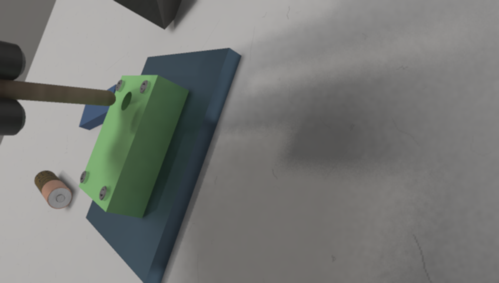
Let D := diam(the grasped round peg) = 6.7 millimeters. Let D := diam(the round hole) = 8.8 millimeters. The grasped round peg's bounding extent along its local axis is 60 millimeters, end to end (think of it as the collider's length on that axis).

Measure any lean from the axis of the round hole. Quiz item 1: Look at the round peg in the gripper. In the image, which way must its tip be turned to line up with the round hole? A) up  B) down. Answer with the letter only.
B
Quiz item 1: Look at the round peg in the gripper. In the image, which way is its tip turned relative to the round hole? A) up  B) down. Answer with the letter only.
A
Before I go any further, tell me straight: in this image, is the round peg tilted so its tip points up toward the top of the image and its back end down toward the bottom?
Yes
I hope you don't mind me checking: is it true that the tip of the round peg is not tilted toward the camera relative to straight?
Yes
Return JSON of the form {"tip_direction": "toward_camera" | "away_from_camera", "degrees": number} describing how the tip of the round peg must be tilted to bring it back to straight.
{"tip_direction": "toward_camera", "degrees": 5.5}
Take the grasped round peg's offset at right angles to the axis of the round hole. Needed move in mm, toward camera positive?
3.8 mm
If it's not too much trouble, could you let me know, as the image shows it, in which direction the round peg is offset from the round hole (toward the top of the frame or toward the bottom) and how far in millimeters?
Toward the bottom of the frame, 1.0 mm
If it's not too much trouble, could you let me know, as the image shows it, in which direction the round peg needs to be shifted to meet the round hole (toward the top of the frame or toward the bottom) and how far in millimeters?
Toward the top of the frame, 1.0 mm
